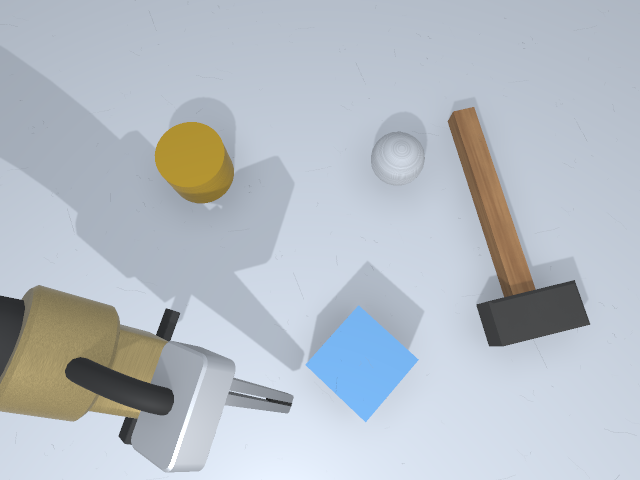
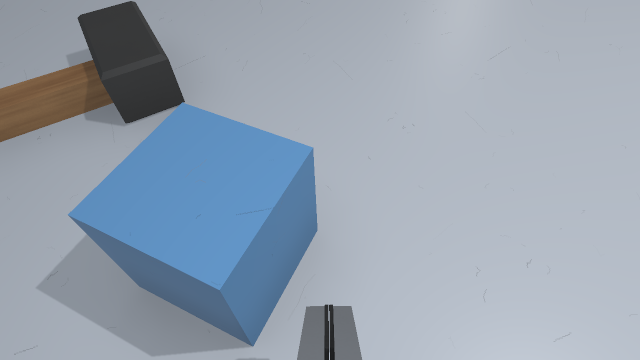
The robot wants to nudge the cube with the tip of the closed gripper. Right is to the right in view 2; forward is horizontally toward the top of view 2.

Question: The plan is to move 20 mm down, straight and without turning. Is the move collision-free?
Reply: Yes

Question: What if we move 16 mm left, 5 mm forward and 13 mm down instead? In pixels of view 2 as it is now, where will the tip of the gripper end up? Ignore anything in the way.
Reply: [283, 311]

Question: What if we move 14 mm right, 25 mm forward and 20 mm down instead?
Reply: [363, 268]

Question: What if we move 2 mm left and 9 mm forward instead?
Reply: [322, 287]
